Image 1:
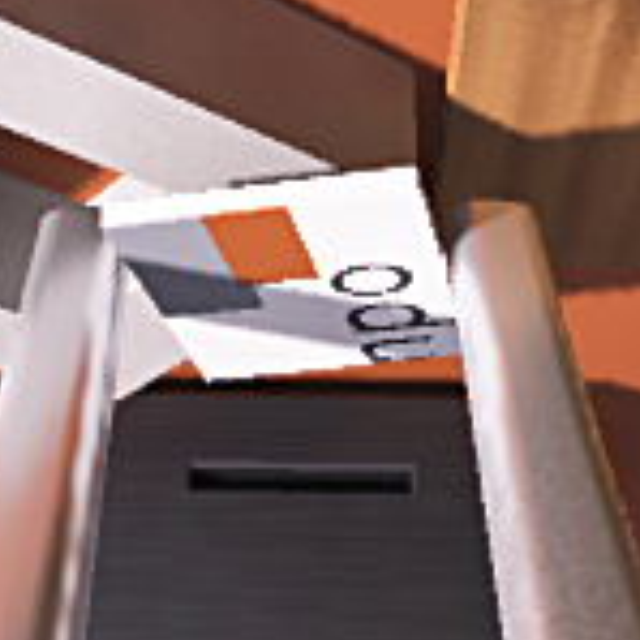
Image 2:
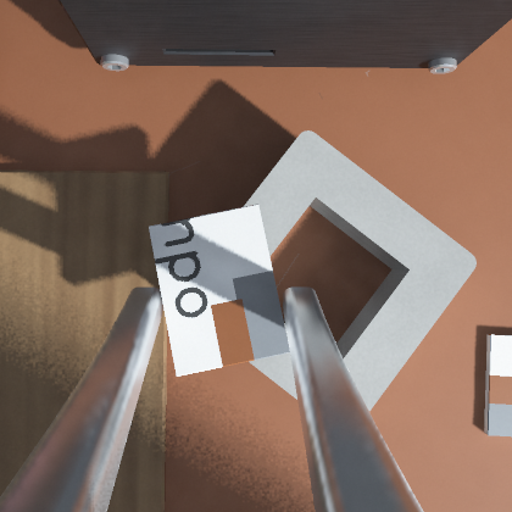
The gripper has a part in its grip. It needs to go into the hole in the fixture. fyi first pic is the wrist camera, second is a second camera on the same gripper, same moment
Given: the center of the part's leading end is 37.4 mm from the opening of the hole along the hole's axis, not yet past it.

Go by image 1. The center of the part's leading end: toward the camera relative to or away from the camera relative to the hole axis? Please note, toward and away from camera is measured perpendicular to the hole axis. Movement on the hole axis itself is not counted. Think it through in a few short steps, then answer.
Image 1: leading end at [336, 356], hole at [301, 478]
Image 2: leading end at [203, 215], hole at [219, 52]
Let g be the gap along the axis, d the offset away from image 1's camera, and s the offset to the right in image 1
s ≈ 3.2 mm
In image 1 it looks 10.7 mm out along the axis: 0.37 g + 0.93 d - 0.02 s = 10.7
In image 2 it looks 34.0 mm out along the axis: 0.94 g + 0.34 d = 34.0
Solving: g = 37.4 mm, d = -3.3 mm
Answer: toward
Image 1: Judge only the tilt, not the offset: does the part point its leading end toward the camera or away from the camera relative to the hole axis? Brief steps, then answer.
Leading end at [336, 356]
30 mm back along its center line: [263, 208]
If it were straight, that would be at [343, 177]
The difference has a component of 27.5 px toward the camera
At about 11.37 px/mm, that's 27.5 / 11.37 = 2.4 mm
Its back end leans asin(2.4 / 30) = 5° that way, so its leading end points away from the camera
Answer: away
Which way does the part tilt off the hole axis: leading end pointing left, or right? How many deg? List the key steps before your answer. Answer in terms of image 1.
Leading end at [336, 356]
30 mm back along its center line: [263, 208]
If it were straight, that would be at [343, 177]
The difference has a component of 79.9 px left
At about 13.36 px/mm, that's 79.9 / 13.36 = 6.0 mm
Its back end leans asin(6.0 / 30) = 12° that way, so its leading end points right
Answer: right, 12°
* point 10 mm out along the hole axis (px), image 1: [301, 441]
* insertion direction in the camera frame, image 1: [0.00, 0.59, 0.81]
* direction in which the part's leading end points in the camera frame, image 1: [0.20, 0.52, 0.83]
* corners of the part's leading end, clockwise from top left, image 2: [148, 226], [258, 203], [258, 205], [150, 227]
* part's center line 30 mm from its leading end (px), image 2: [231, 354]
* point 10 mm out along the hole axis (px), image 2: [219, 95]
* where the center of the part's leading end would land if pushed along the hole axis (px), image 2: [204, 46]
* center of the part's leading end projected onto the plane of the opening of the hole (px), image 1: [330, 508]
